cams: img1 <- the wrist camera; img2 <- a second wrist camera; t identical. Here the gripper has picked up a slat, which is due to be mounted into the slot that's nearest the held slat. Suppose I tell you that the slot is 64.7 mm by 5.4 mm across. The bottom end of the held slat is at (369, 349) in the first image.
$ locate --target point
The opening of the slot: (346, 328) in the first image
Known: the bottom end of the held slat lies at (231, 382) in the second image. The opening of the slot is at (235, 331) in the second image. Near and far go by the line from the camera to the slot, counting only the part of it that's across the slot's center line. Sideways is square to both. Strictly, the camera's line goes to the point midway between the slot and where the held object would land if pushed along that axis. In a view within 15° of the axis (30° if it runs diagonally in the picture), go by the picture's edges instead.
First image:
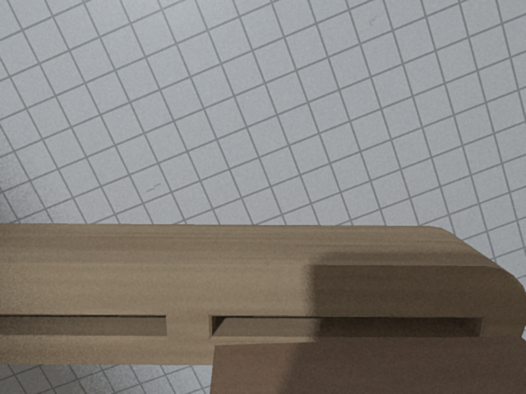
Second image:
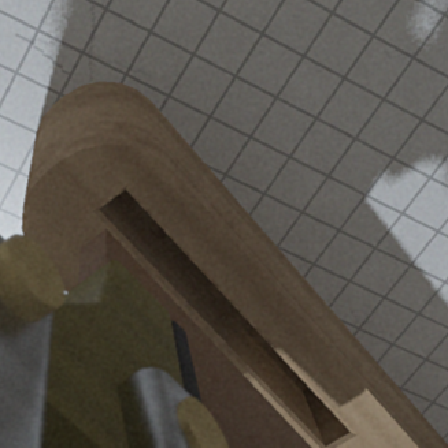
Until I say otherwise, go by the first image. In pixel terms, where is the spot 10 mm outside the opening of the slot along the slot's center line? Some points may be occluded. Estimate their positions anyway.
(356, 354)
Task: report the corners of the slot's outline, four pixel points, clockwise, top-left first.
(211, 317), (483, 319), (480, 339), (211, 337)
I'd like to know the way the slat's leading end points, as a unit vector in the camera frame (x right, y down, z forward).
[-0.05, -0.23, 0.97]
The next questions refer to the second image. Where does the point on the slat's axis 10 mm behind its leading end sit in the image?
(244, 433)
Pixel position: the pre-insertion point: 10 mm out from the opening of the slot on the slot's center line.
(249, 374)
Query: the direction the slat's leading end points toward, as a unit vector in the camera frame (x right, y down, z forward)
[0.02, -0.31, 0.95]
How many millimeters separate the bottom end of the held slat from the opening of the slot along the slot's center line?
11.8 mm
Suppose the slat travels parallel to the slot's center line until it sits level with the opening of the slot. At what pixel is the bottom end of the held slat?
(216, 331)
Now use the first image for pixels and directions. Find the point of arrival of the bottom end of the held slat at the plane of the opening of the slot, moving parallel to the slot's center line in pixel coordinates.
(356, 319)
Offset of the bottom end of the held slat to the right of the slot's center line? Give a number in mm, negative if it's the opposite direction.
+2.8
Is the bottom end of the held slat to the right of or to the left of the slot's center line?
right
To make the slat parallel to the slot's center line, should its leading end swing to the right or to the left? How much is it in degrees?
right, 3 degrees
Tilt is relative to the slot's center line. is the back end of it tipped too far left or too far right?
right
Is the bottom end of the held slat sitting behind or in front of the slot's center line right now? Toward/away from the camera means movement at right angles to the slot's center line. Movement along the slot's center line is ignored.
in front
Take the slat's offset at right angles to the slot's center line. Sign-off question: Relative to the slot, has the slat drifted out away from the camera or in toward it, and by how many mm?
In toward the camera, 1.3 mm
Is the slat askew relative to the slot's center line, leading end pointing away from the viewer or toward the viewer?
toward
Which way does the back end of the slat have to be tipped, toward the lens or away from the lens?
Toward the lens
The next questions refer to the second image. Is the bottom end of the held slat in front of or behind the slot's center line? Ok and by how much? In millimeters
in front, 1.1 mm
